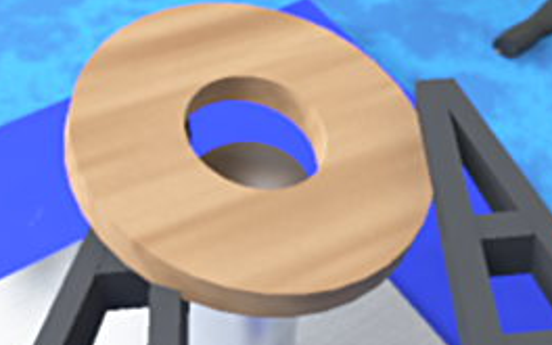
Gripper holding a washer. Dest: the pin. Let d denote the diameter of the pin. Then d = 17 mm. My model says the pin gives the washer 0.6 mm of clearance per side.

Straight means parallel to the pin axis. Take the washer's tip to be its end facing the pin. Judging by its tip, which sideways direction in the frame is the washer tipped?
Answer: Left
